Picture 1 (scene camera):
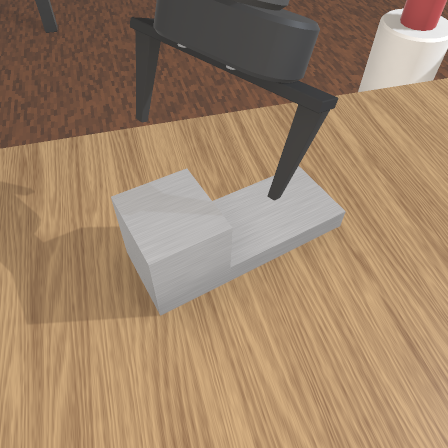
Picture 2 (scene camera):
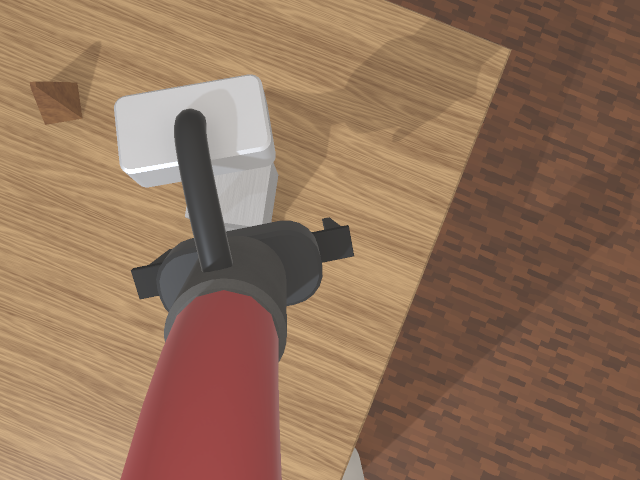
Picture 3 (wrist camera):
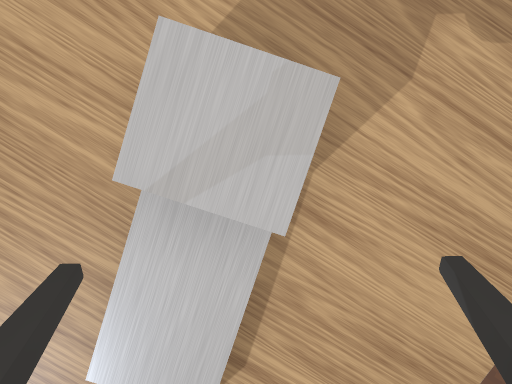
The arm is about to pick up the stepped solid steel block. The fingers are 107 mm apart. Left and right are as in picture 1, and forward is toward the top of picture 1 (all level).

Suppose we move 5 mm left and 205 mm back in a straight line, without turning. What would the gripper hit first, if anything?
Nothing
